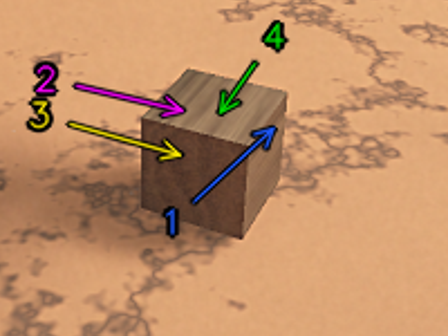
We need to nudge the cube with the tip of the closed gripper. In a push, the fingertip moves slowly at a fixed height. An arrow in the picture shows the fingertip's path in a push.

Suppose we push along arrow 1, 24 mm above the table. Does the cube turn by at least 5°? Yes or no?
Yes
